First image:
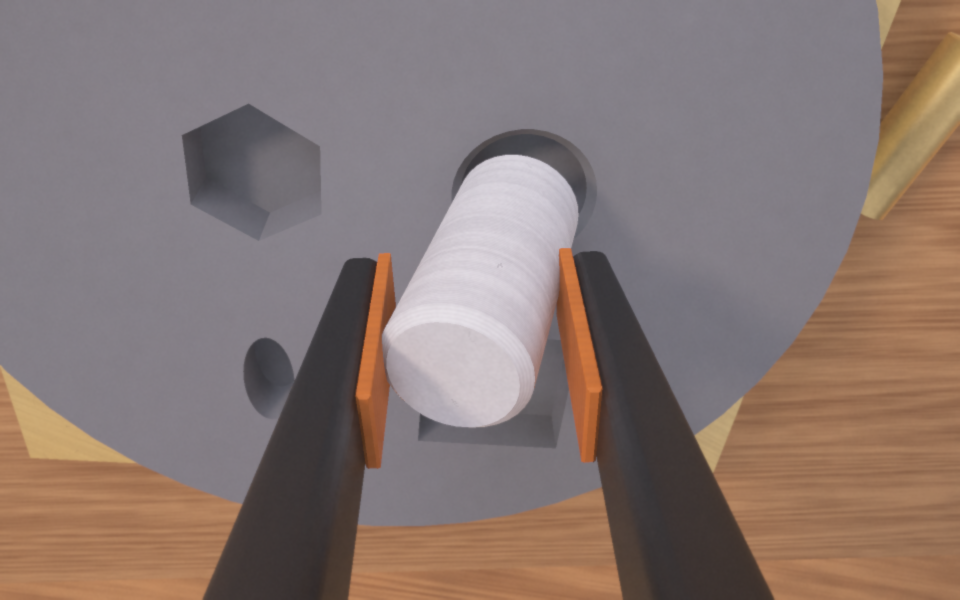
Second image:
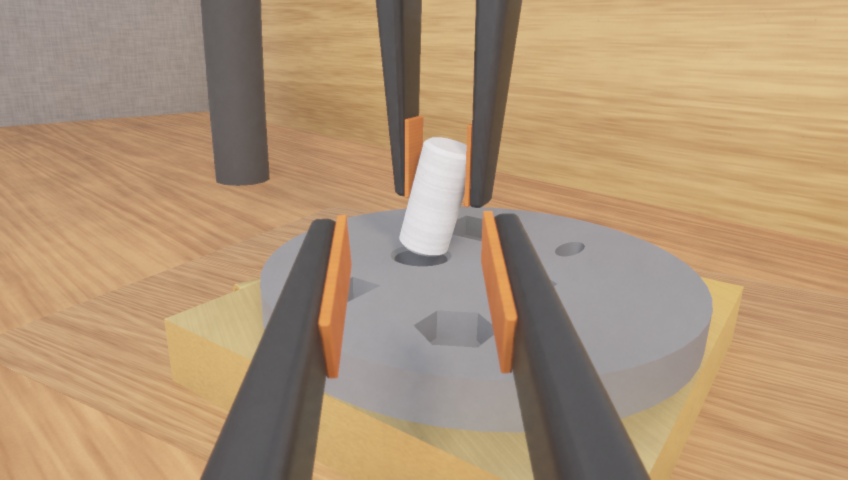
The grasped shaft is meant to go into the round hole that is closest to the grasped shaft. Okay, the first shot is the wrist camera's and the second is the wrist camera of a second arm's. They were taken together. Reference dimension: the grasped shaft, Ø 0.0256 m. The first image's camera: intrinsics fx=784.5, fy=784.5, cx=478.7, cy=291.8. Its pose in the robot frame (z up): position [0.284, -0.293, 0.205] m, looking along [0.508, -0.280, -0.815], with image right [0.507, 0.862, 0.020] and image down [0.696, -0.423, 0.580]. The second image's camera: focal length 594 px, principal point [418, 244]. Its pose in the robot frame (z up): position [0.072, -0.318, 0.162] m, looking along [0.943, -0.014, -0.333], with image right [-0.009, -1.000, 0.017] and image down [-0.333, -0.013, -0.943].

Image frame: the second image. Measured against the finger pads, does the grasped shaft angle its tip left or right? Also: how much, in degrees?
left, 15°
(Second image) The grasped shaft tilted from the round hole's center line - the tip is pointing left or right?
left
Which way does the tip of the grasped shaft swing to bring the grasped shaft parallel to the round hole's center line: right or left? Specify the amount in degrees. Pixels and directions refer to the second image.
right, 13°
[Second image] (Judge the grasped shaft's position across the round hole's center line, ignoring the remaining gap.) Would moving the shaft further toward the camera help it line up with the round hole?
No
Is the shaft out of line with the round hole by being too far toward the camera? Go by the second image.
Yes
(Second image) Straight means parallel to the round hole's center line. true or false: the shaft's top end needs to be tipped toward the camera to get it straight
false
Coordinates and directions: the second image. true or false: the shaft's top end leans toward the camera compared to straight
true
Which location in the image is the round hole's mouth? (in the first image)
[524, 197]
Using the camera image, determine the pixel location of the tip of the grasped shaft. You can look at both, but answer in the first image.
[519, 206]
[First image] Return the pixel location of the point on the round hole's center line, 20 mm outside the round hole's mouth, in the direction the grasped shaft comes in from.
[531, 246]
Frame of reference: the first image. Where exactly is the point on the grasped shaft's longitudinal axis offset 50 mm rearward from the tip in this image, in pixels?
[459, 357]
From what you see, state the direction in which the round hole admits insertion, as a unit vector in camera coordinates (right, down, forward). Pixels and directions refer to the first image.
[-0.02, -0.58, 0.81]
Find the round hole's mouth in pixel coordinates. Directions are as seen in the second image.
[420, 255]
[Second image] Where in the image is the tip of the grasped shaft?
[422, 246]
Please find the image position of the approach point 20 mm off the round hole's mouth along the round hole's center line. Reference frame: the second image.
[421, 218]
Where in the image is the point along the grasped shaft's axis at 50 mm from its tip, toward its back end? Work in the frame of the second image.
[448, 155]
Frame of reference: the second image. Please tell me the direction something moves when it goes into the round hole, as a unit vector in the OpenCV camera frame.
[-0.02, 0.94, 0.33]
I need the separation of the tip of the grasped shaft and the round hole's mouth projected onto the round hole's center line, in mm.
6 mm
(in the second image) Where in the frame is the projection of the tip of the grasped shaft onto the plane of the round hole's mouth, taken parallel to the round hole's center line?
[422, 256]
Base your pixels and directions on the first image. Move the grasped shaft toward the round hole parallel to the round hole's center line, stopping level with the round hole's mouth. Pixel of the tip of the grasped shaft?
[517, 193]
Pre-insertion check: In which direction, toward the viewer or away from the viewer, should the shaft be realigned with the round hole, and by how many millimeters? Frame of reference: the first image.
Away from the viewer, 1 mm
